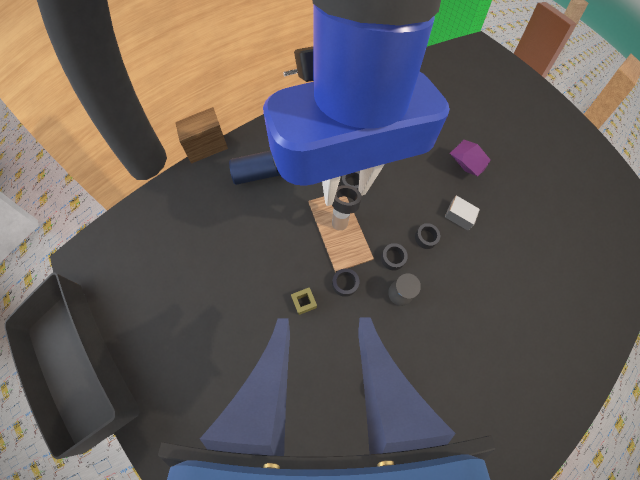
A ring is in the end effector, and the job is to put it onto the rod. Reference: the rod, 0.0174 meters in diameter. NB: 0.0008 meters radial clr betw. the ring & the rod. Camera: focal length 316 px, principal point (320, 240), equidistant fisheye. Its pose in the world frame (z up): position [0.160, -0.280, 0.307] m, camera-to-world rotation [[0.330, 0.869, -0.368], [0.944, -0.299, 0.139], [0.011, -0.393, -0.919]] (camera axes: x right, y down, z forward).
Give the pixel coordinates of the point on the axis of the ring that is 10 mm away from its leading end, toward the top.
(346, 195)
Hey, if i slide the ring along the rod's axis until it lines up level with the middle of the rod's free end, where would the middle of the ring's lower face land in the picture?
(343, 216)
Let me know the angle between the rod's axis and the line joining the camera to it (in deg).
29
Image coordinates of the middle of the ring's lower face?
(345, 203)
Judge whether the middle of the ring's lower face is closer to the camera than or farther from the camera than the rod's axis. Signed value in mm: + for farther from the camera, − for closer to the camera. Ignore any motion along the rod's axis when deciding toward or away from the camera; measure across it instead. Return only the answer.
-5.1
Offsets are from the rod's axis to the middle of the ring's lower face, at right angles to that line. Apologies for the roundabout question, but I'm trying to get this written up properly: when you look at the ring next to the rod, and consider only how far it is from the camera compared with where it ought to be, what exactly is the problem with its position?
It's too close to the camera
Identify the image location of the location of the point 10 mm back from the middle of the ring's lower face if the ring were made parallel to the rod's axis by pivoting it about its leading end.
(346, 198)
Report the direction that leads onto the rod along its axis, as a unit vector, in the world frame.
[0.00, 0.00, -1.00]
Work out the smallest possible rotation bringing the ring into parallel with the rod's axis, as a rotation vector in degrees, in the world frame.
[8, 13, 0]
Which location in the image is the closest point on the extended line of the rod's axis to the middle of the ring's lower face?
(343, 198)
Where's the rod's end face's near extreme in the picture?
(340, 218)
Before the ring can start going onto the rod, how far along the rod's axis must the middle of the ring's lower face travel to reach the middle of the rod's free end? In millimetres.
24.4 mm
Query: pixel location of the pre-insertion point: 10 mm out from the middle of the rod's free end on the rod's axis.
(342, 206)
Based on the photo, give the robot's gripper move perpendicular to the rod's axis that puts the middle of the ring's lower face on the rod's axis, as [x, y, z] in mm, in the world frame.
[-5.6, 0.4, 0.0]
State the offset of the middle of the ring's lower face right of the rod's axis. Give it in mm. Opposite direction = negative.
2.3
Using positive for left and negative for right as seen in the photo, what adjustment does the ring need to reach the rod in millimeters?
+2.3 mm
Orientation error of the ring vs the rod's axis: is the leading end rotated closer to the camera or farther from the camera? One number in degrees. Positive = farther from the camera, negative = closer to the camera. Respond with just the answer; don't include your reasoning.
-16
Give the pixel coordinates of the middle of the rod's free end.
(341, 211)
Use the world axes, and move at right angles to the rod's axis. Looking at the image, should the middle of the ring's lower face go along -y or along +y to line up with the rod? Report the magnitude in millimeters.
0.4 mm +y
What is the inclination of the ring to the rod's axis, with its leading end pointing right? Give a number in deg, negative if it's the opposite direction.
-1
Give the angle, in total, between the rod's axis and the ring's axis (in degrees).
16
